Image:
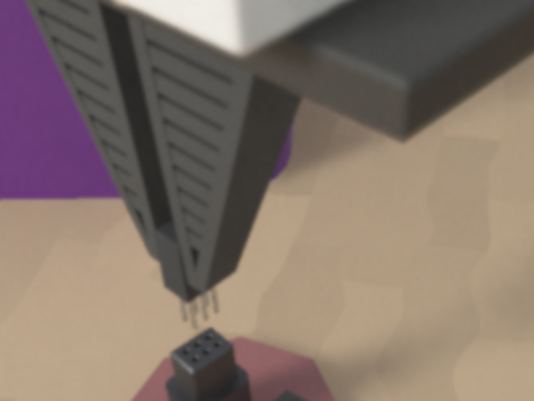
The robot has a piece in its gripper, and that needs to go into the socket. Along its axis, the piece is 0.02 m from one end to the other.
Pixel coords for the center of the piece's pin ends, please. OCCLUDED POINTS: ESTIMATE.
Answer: (200,315)
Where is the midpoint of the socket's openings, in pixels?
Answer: (201,347)
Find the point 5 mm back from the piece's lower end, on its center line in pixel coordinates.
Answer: (197,295)
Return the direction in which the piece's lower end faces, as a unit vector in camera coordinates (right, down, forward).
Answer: [0.05, 0.73, 0.68]
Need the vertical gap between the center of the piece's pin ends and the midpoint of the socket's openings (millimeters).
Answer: 7 mm
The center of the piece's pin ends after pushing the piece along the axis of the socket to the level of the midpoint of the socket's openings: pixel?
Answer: (205,342)
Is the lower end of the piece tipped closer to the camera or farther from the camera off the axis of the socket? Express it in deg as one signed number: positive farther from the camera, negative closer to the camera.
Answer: +2
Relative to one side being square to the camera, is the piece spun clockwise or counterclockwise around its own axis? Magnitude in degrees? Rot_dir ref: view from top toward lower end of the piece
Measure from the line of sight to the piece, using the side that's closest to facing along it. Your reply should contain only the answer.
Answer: Counterclockwise, 35 degrees
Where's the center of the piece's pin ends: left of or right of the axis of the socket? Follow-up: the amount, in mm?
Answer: Right, 1 mm
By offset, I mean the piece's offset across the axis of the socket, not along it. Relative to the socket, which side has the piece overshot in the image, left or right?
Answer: Right
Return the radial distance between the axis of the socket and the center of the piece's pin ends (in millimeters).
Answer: 1 mm
